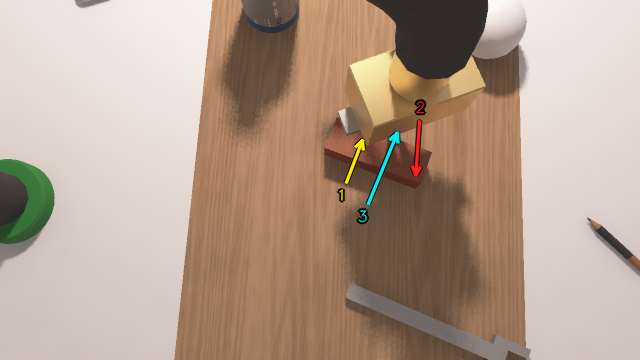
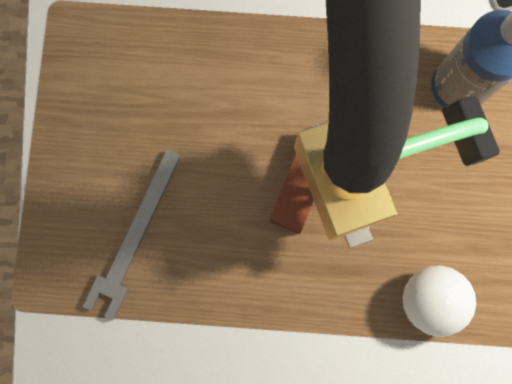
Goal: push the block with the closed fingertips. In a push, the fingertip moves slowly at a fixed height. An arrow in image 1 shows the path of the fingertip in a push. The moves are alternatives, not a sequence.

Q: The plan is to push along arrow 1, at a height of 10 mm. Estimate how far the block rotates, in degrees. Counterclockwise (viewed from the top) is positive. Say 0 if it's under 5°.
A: -31

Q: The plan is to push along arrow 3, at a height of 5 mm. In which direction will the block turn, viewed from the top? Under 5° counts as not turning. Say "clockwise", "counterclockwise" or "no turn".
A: counterclockwise
